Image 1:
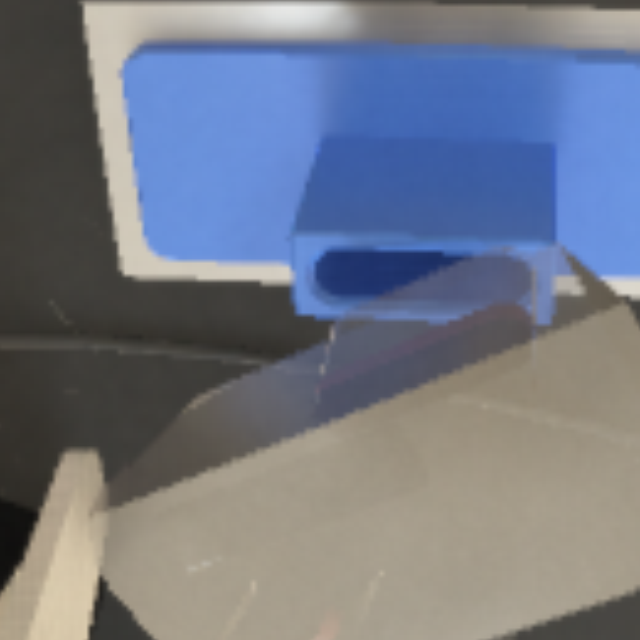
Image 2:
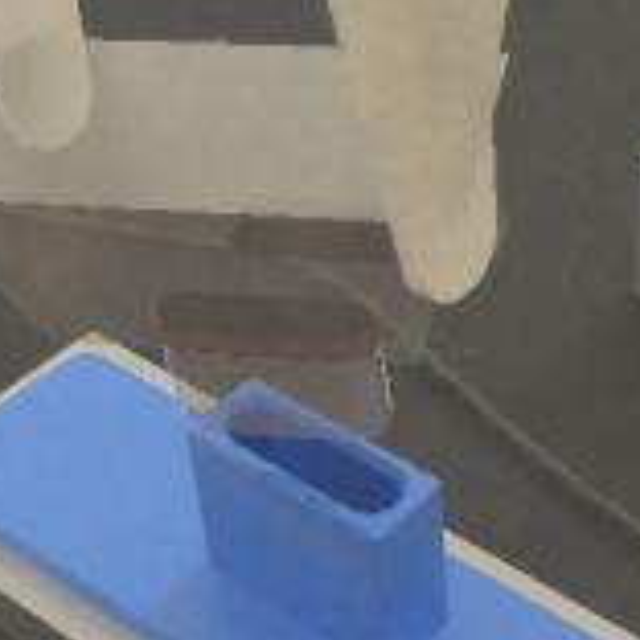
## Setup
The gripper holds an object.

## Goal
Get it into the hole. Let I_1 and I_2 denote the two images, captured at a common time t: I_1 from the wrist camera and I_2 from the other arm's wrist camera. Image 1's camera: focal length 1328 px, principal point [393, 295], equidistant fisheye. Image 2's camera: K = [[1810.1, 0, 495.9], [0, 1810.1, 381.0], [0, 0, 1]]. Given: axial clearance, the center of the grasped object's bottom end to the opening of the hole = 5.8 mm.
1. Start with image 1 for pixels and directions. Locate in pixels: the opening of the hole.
[421, 280]
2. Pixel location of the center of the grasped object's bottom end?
[432, 300]
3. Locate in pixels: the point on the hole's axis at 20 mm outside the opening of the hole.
[405, 385]
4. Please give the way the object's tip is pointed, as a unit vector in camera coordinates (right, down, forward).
[0.09, -0.49, 0.86]
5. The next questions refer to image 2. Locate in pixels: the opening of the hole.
[310, 453]
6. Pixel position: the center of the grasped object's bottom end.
[287, 417]
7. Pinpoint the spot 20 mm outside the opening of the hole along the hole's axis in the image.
[294, 324]
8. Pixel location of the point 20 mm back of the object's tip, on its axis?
[258, 292]
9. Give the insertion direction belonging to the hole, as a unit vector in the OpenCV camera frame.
[0.02, 0.75, 0.66]
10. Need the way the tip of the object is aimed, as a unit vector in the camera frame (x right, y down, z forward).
[0.08, 0.71, 0.70]
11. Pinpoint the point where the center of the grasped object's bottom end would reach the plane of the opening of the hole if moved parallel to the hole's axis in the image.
[292, 453]
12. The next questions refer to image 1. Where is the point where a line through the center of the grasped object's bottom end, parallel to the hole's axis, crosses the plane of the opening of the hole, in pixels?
[436, 272]
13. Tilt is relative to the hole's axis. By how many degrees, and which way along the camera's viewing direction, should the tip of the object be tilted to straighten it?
5° toward the camera
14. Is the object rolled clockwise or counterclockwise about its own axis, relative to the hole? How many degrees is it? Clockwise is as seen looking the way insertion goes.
28 degrees counterclockwise
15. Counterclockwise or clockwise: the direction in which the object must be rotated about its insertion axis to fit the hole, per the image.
clockwise
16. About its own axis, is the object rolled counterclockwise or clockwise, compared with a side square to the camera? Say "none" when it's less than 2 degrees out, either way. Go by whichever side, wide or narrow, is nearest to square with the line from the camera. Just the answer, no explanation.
Counterclockwise
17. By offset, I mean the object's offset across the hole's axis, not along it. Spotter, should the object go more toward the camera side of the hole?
No
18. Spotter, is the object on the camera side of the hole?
Yes
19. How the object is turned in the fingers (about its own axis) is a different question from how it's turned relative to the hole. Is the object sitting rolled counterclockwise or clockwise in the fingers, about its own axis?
Counterclockwise
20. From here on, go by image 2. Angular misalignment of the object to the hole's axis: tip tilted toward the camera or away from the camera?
Away
